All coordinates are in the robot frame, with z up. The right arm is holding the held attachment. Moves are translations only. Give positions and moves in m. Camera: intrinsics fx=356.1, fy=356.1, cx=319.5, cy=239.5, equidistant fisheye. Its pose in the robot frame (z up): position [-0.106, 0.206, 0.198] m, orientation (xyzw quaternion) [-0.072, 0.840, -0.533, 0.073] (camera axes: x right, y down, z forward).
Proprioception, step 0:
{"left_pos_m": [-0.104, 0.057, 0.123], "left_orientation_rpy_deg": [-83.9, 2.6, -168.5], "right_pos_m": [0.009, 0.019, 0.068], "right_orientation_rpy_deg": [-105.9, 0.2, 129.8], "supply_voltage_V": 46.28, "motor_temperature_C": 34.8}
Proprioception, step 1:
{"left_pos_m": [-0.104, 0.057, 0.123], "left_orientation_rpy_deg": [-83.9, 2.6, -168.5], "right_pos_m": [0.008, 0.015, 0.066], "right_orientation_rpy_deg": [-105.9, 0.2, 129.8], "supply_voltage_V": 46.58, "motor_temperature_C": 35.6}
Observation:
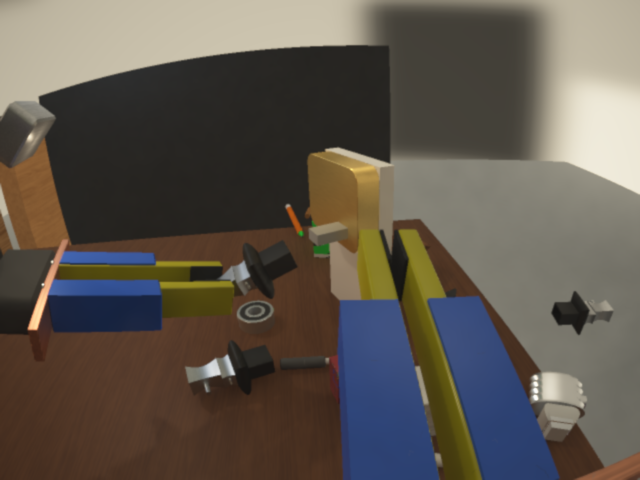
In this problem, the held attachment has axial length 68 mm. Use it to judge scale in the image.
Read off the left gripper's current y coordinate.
0.057

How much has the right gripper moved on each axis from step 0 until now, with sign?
[-0.001, -0.004, -0.002]
